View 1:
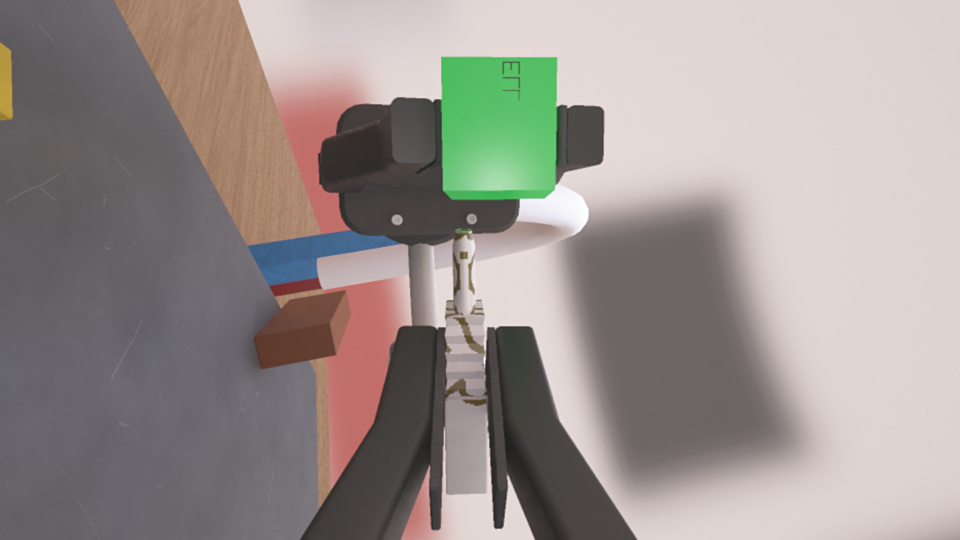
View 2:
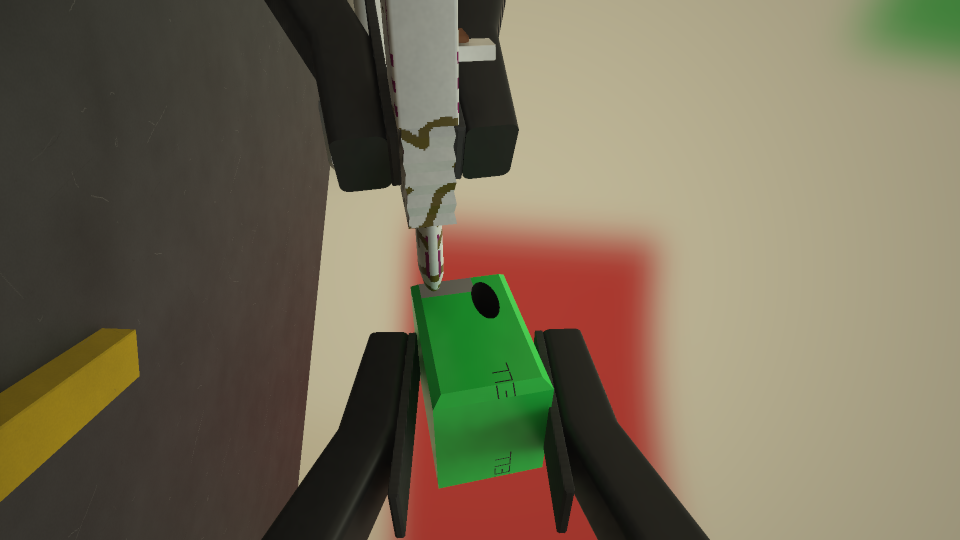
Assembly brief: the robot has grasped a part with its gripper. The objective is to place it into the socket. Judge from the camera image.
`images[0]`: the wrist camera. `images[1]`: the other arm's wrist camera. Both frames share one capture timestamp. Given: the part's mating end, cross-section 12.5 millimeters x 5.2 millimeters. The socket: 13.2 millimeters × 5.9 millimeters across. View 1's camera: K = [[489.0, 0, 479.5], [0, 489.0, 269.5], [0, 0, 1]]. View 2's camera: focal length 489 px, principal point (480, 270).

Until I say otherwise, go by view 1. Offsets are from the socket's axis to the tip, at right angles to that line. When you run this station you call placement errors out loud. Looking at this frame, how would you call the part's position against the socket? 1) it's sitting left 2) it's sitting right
1

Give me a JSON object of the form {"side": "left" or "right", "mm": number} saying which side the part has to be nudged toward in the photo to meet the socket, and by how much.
{"side": "right", "mm": 11.7}

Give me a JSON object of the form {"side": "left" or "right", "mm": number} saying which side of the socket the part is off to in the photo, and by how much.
{"side": "left", "mm": 11.7}

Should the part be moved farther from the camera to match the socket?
Yes

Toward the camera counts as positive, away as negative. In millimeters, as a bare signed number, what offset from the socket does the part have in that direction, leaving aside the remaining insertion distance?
2.0

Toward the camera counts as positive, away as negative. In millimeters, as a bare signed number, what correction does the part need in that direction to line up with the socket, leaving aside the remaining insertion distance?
-2.0

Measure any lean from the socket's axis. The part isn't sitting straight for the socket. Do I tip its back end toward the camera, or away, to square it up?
Toward

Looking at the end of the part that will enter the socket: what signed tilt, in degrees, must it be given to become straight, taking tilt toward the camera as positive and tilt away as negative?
-2°

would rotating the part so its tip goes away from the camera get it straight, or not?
yes
